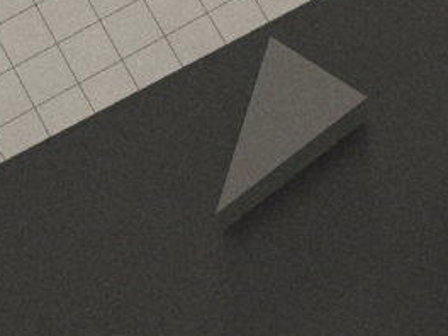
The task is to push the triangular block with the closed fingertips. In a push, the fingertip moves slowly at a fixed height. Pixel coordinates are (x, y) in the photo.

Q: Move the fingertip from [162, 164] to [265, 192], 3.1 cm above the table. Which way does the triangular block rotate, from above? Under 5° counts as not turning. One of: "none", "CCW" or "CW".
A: CCW
